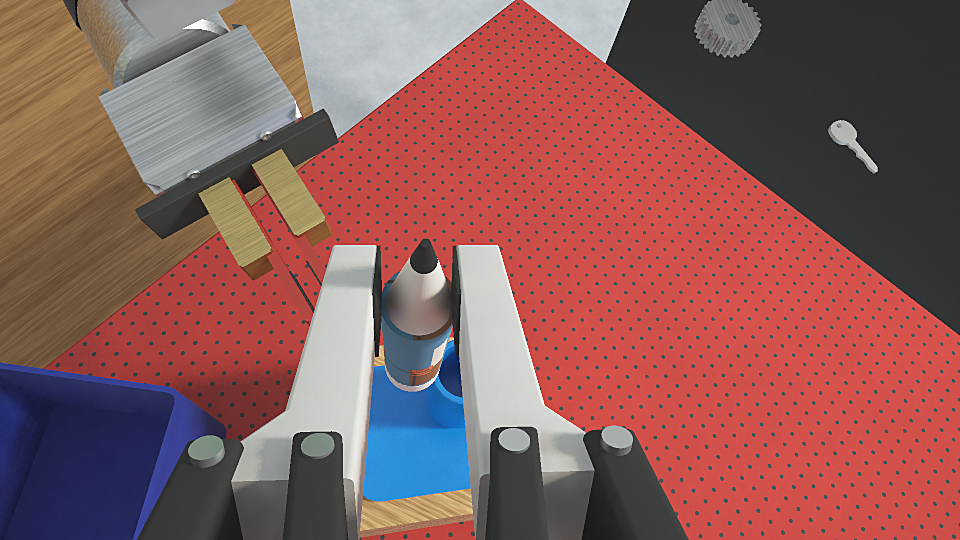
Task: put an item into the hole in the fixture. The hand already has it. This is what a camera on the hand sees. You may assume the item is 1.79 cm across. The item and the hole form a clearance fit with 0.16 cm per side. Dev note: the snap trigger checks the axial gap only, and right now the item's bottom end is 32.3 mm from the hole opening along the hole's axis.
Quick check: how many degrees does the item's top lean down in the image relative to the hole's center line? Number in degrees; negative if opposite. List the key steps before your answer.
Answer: Bottom at (412, 364)
50 mm back along its center line: (416, 325)
If it were straight, that would be at (413, 314)
The difference has a component of 10.9 px down in the image
At about 3.67 px/mm, that's 10.9 / 3.67 = 3.0 mm
Its top leans asin(3.0 / 50) = 3° that way, so its bottom points up in the image
Answer: 3
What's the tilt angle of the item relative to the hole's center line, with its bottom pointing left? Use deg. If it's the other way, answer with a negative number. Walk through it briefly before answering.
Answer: Bottom at (412, 364)
50 mm back along its center line: (416, 325)
If it were straight, that would be at (413, 314)
The difference has a component of 3.5 px right
At about 3.88 px/mm, that's 3.5 / 3.88 = 0.9 mm
Its top leans asin(0.9 / 50) = 1° that way, so its bottom points left
Answer: 1
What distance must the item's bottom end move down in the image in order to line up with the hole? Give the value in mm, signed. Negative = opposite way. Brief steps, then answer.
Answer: Bottom at (412, 364), hole at (465, 370)
Gap along the axis ≈ 32.3 mm
Pushed straight in, it lands at (412, 387)
Its miss has a component of 18.6 px down in the image
Scale that way ≈ 2.63 px/mm
Offset = 18.6 / 2.63 = 7.1 mm
Answer: -7.1
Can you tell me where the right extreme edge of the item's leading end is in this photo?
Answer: (436, 365)
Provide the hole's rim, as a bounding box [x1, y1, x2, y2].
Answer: [437, 343, 493, 397]
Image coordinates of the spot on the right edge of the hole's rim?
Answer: (493, 370)
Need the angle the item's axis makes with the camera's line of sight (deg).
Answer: 12°
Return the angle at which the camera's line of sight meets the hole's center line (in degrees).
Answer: 15°
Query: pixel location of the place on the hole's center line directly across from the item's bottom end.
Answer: (473, 345)
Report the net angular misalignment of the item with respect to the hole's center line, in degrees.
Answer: 4°
